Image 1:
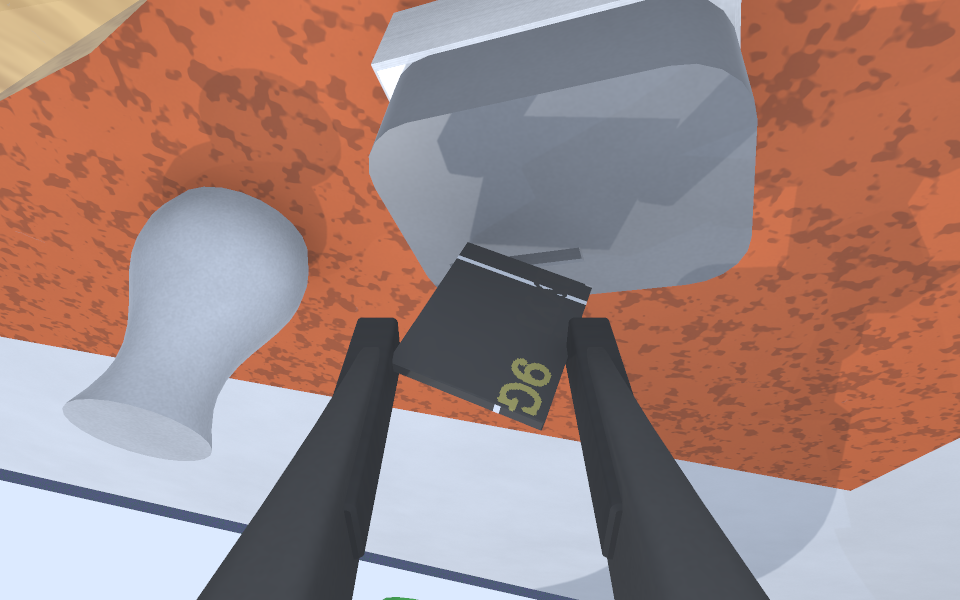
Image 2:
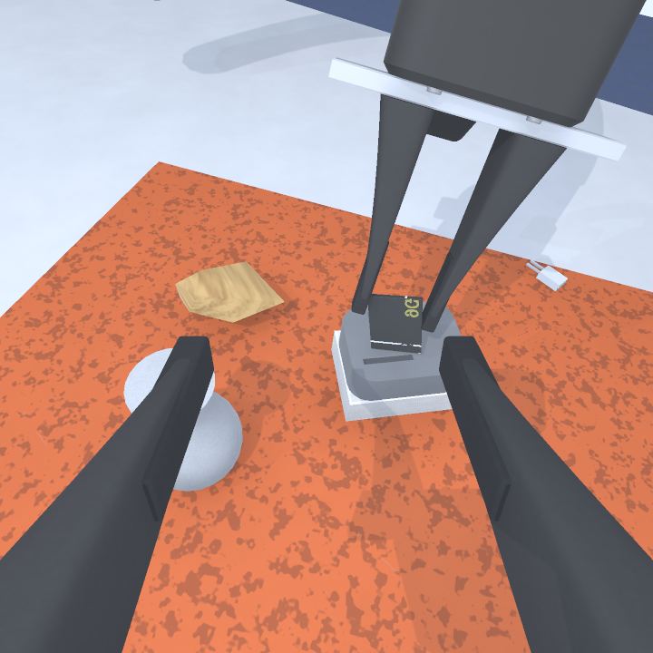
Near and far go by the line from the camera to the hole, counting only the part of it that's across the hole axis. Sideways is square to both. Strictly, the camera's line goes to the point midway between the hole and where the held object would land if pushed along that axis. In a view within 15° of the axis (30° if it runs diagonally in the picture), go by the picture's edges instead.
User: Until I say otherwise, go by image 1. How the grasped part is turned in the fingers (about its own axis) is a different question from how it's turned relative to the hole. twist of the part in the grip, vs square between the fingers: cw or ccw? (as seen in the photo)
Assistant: cw

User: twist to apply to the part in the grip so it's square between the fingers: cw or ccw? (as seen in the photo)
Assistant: ccw

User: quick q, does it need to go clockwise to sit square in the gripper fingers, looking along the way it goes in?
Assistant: no

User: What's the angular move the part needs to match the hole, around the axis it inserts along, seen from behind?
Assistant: 25 degrees counterclockwise

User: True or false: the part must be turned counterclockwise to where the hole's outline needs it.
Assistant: True

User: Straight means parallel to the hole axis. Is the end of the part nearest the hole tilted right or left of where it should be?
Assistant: right

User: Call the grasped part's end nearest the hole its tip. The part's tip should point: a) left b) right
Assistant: a

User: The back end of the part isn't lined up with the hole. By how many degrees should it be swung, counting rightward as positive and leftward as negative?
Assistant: +13°

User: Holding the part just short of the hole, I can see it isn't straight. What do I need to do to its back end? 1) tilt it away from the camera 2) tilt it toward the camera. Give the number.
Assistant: 1

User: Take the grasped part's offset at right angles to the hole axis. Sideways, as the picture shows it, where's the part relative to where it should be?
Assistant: Too far right

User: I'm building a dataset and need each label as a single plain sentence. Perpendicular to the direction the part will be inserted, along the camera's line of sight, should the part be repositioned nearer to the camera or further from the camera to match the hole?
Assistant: It should be repositioned further from the camera.

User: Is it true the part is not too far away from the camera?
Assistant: Yes

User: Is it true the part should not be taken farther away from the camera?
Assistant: No
